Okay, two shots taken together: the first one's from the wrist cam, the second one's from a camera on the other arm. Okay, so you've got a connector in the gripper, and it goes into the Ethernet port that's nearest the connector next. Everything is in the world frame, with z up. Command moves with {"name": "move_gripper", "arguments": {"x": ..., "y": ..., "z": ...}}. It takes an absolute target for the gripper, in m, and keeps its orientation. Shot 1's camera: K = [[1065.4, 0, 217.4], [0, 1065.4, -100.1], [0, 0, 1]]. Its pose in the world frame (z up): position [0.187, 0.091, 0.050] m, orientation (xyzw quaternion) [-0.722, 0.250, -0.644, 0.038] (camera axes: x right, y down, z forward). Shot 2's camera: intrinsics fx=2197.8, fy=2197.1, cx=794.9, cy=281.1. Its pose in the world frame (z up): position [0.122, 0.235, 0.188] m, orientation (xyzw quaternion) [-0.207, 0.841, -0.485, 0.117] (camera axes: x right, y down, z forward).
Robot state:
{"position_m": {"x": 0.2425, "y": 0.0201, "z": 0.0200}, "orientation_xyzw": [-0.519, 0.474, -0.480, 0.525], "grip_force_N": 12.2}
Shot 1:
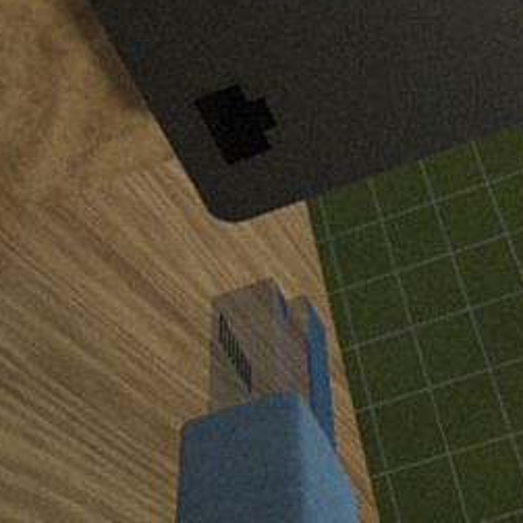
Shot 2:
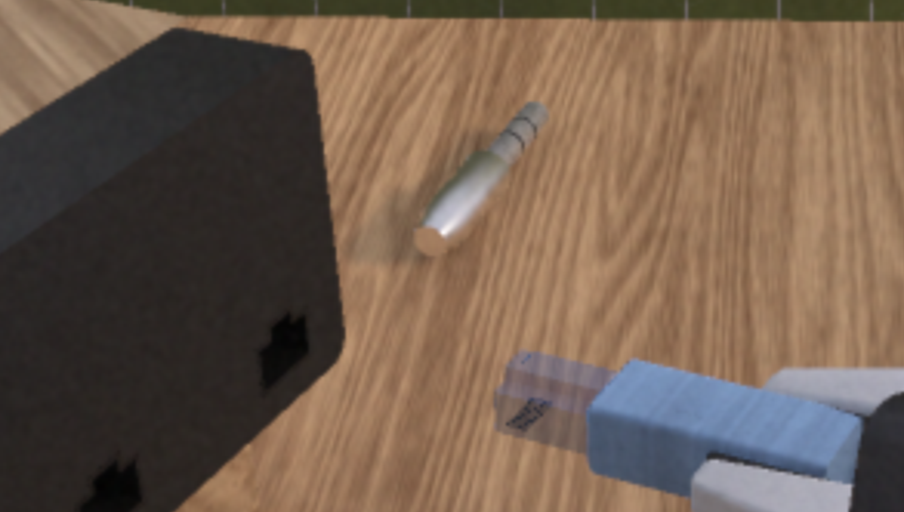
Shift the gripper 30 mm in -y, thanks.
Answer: {"name": "move_gripper", "arguments": {"x": 0.2425, "y": -0.0099, "z": 0.0200}}
